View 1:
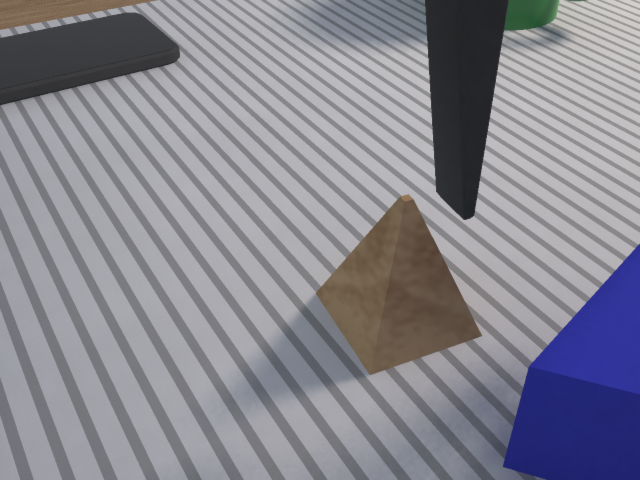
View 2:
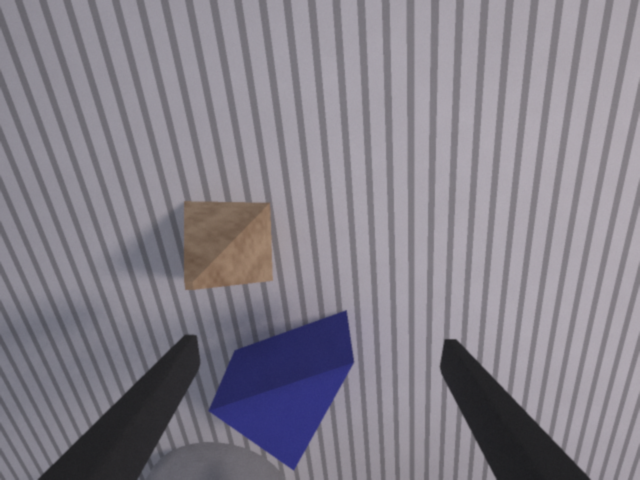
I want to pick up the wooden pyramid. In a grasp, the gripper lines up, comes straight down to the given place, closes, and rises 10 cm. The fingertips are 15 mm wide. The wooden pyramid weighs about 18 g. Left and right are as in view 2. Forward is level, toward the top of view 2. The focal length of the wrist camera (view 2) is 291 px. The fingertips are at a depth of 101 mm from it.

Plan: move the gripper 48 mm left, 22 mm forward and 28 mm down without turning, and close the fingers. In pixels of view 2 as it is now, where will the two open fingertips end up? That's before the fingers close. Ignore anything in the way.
(105, 259) and (306, 263)

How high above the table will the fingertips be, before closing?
28 mm

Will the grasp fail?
No

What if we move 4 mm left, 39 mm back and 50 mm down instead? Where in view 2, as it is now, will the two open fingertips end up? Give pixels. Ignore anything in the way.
(238, 347) and (390, 350)

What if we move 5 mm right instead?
(214, 350) and (457, 354)

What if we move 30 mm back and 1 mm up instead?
(208, 417) and (432, 421)

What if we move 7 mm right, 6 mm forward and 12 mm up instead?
(203, 358) and (483, 363)

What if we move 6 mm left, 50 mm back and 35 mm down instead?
(227, 384) and (390, 387)

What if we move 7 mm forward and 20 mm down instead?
(217, 300) and (425, 304)
